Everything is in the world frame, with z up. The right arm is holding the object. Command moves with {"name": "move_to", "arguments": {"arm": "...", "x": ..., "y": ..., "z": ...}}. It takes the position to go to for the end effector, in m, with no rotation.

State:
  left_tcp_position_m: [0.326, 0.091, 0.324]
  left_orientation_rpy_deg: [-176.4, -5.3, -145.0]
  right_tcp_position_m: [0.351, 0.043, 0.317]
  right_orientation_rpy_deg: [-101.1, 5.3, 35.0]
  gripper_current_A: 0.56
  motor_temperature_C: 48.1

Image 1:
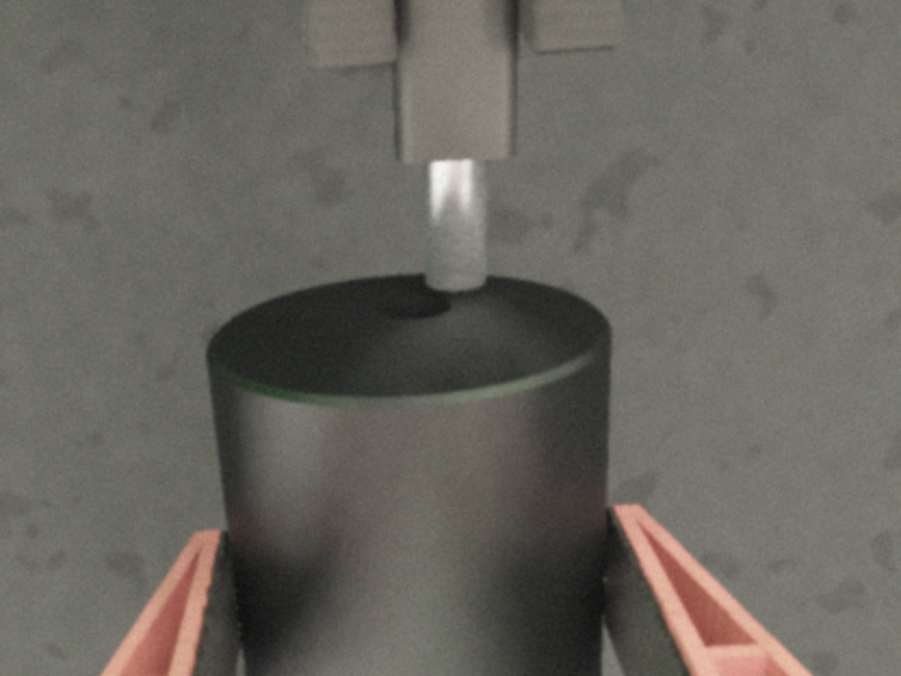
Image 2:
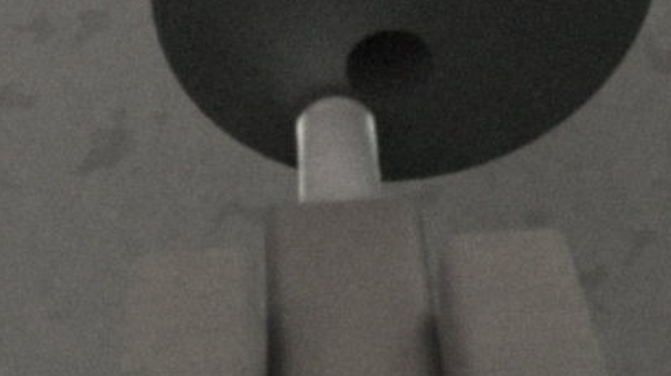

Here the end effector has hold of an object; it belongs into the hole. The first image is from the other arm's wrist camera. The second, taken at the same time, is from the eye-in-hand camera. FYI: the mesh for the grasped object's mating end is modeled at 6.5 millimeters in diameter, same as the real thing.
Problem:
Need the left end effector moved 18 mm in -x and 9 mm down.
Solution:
{"name": "move_to", "arguments": {"arm": "left", "x": 0.308, "y": 0.091, "z": 0.315}}
